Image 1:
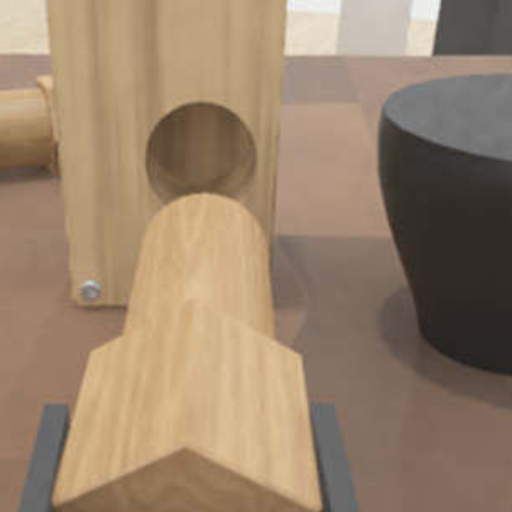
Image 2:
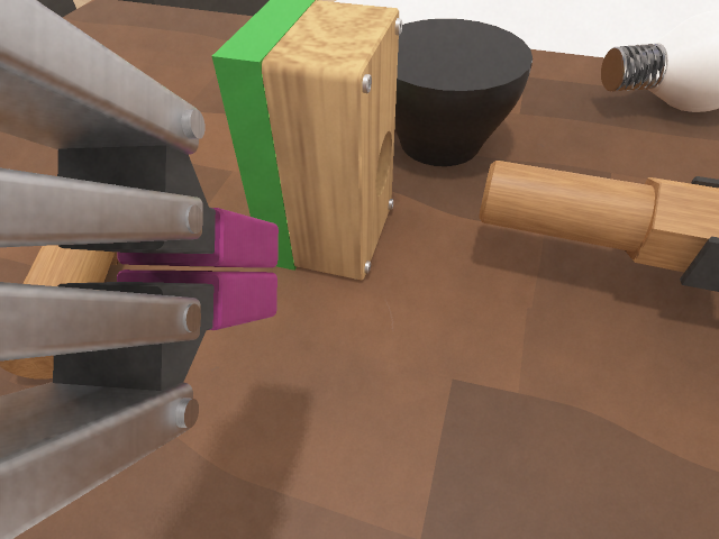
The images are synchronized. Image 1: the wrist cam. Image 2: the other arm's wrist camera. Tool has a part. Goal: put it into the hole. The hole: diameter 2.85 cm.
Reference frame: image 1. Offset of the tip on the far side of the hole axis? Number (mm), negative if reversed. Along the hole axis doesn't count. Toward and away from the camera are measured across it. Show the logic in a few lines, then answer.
Image 1: tip at (204, 253), hole at (200, 161)
Image 2: tip at (484, 191), hole at (384, 164)
Let g be the gap along the axis, d the offset away from image 1's camera, and s the offset to the right in image 1
s ≈ 0.1 mm
In image 1 it looks 18.5 mm out along the axis: 0.29 g + 0.96 d = 18.5
In image 2 it looks 44.7 mm out along the axis: 0.98 g + 0.12 d + 0.14 s = 44.7
Solving: g = 44.9 mm, d = 5.7 mm
So: 5.7

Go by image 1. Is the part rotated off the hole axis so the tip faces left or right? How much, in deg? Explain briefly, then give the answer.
Tip at (204, 253)
50 mm back along its center line: (197, 366)
If it were straight, that would be at (208, 369)
The difference has a component of 10.8 px left
At about 5.86 px/mm, that's 10.8 / 5.86 = 1.8 mm
Its back end leans asin(1.8 / 50) = 2° that way, so its tip points right
So: Right, 2°

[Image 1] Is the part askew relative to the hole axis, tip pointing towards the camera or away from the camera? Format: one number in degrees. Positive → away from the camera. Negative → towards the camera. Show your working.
Tip at (204, 253)
50 mm back along its center line: (197, 366)
If it were straight, that would be at (208, 369)
The difference has a component of 3.7 px towards the camera
At about 5.14 px/mm, that's 3.7 / 5.14 = 0.7 mm
Its back end leans asin(0.7 / 50) = 1° that way, so its tip points away from the camera
So: 1

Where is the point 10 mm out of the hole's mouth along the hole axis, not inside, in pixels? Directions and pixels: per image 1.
(201, 174)

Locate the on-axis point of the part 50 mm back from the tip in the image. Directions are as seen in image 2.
(608, 213)

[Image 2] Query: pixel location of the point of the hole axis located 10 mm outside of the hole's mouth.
(406, 167)

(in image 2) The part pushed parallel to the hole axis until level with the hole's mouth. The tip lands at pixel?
(384, 174)

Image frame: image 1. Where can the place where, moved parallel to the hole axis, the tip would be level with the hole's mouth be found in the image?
(201, 184)
